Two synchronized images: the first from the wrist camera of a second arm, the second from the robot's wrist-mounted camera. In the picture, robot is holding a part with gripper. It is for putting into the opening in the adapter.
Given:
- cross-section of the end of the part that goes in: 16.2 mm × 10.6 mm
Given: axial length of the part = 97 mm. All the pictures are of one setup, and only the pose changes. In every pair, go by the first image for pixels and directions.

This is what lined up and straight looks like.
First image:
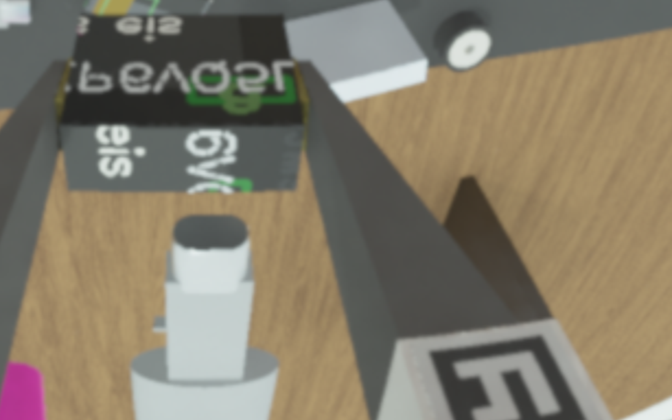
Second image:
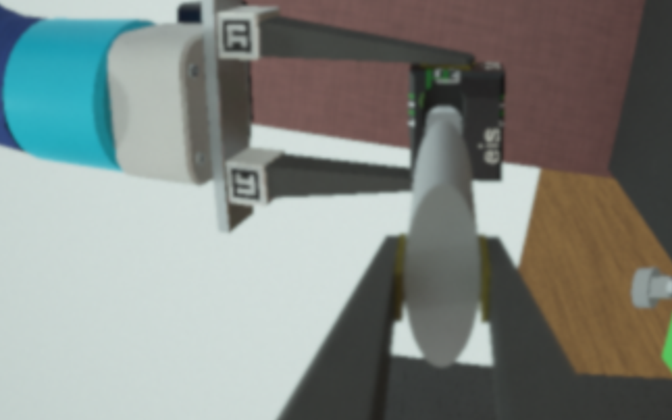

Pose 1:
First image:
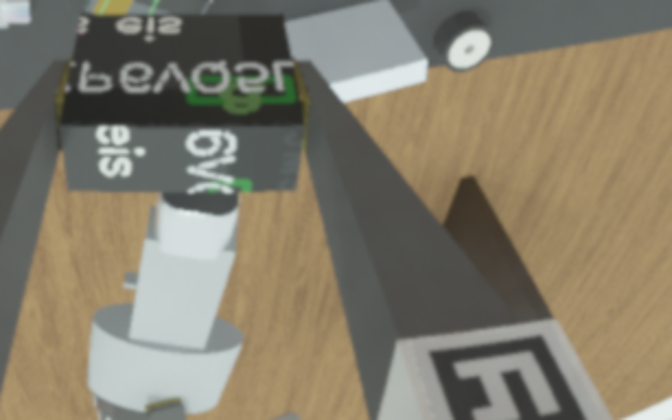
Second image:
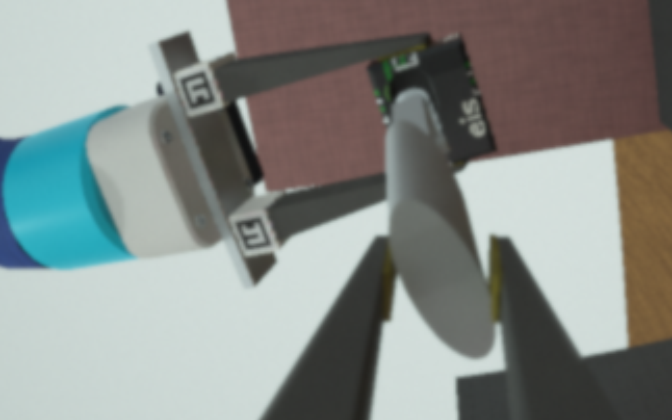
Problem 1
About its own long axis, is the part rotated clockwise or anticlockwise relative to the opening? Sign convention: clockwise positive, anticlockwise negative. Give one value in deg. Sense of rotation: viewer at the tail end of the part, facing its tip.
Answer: -5.5
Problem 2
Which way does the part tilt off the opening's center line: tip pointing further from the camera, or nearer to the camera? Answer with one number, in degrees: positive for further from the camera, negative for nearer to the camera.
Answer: -3.3
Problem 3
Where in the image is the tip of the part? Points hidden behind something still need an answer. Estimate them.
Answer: [200, 194]
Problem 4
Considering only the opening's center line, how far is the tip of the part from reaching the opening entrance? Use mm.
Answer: 13 mm

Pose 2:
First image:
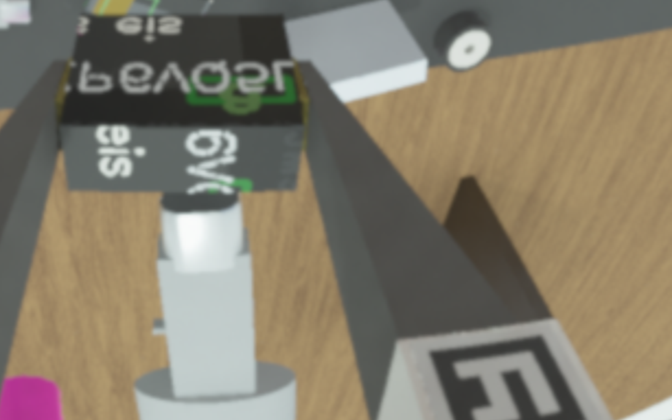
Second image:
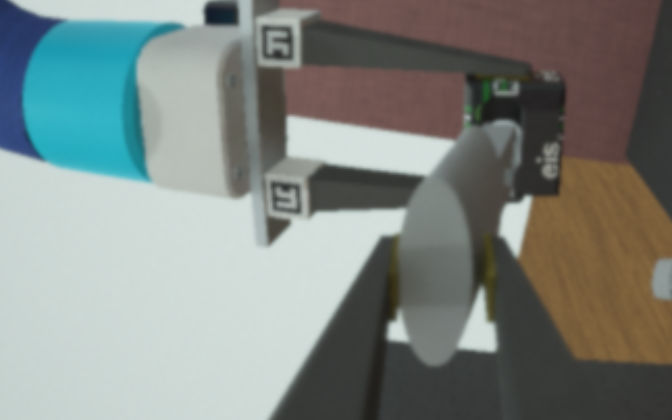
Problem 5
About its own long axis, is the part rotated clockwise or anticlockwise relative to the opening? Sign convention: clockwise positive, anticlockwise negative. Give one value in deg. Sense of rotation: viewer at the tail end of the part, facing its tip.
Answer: 0.0
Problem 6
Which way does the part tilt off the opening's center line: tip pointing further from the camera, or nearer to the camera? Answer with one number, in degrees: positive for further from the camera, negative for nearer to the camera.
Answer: 11.8
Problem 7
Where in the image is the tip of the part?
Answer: [199, 198]
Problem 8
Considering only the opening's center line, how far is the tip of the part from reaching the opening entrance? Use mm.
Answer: 13 mm

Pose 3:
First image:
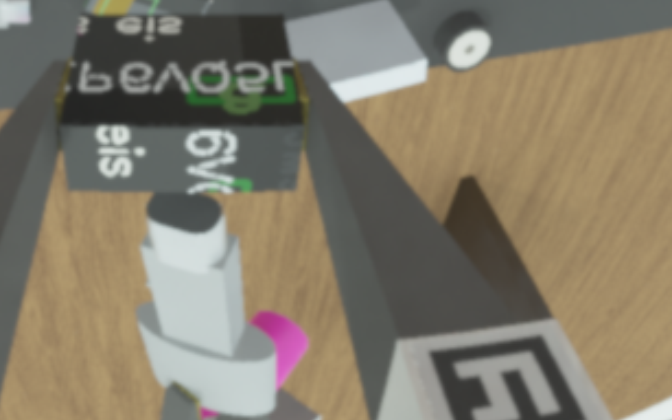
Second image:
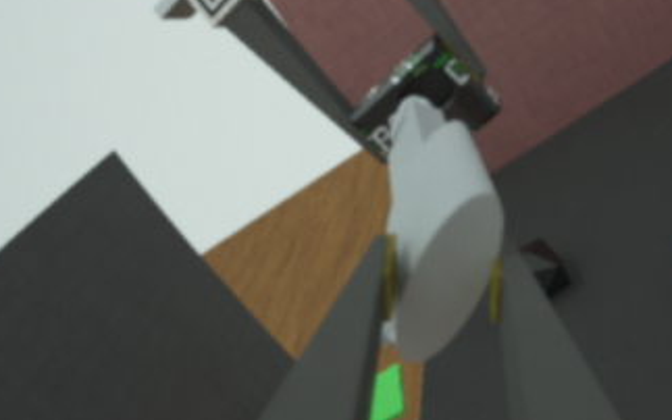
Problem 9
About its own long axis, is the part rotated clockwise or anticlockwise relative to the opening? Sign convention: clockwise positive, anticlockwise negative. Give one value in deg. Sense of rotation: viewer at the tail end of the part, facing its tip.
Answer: -23.3
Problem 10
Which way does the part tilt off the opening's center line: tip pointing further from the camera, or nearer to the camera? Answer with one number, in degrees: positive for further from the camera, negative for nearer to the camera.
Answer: -6.3
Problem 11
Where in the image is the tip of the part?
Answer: [183, 209]
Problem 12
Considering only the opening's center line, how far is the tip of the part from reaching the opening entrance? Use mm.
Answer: 16 mm

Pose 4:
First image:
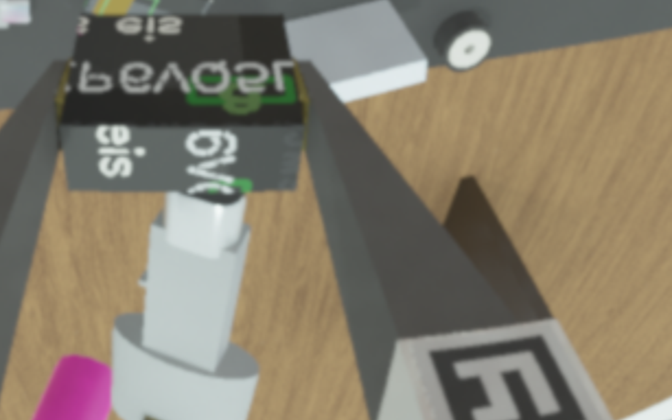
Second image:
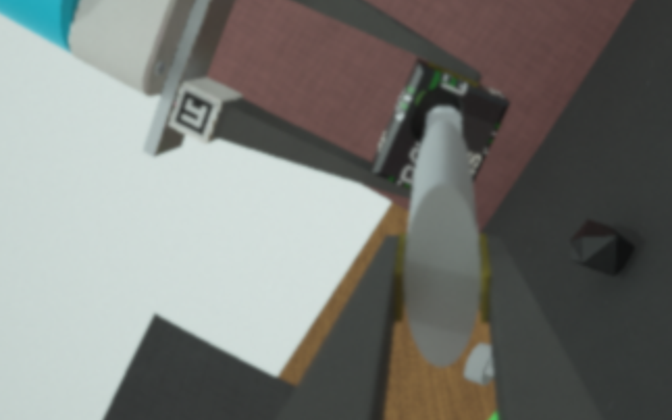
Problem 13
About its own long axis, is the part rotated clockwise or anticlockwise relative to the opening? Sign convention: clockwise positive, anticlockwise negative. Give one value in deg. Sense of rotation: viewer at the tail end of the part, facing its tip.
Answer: -23.3
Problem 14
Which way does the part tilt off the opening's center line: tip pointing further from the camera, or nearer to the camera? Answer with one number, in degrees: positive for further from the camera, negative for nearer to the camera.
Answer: 4.1
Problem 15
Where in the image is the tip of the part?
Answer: [206, 184]
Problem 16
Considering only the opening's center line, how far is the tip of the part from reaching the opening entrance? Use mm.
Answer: 11 mm
